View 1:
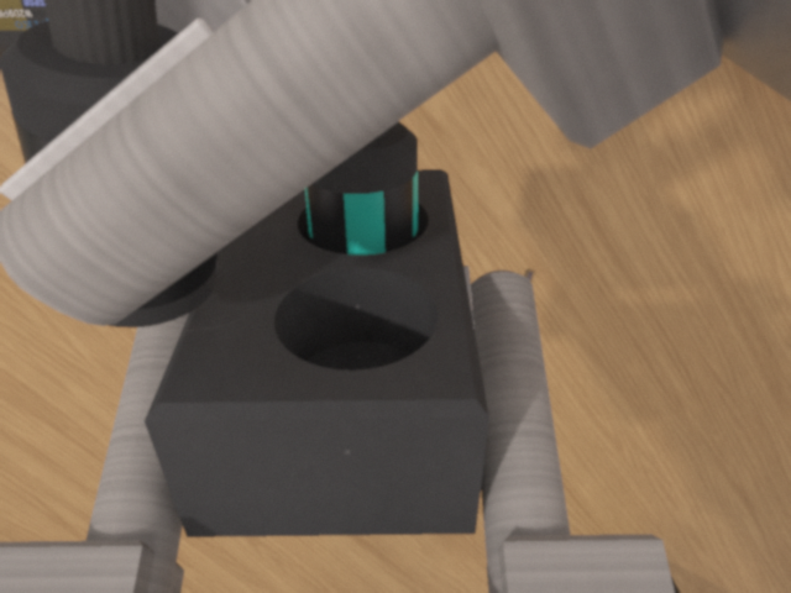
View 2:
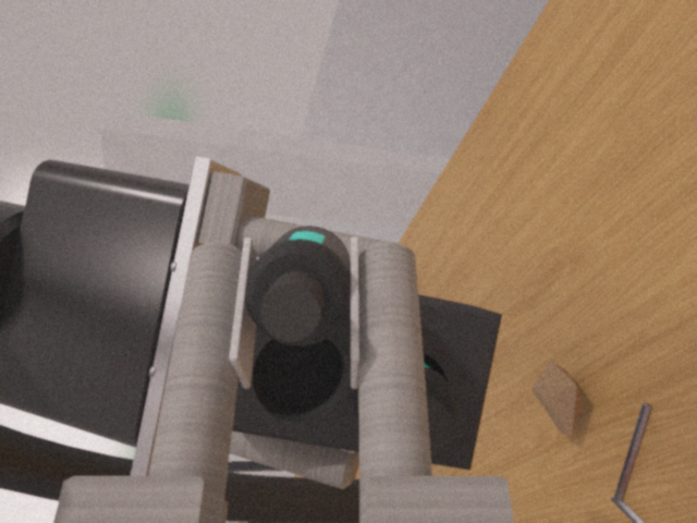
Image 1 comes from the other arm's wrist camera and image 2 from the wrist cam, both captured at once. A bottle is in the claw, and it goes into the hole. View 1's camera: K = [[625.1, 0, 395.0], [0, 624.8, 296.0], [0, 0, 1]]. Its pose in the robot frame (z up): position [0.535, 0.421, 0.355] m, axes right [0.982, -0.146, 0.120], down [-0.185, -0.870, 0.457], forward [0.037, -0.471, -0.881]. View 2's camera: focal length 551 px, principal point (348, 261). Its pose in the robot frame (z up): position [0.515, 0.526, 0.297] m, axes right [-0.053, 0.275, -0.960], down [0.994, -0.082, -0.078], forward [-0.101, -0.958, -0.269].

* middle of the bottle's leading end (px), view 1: (142, 285)
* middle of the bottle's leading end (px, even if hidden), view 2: (310, 265)
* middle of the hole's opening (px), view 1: (356, 313)
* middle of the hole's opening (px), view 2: (300, 376)
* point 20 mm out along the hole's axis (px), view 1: (349, 203)
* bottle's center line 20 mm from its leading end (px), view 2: (303, 281)
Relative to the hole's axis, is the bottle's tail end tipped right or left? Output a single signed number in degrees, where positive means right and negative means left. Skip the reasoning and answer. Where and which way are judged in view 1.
8
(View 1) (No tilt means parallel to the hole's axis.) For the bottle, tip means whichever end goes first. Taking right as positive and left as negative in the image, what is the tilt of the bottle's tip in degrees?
-8°
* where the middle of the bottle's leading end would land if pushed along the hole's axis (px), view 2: (308, 264)
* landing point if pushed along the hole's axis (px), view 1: (156, 331)
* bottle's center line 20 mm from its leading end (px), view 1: (125, 167)
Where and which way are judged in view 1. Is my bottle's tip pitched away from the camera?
Yes.
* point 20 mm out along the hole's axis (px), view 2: (301, 395)
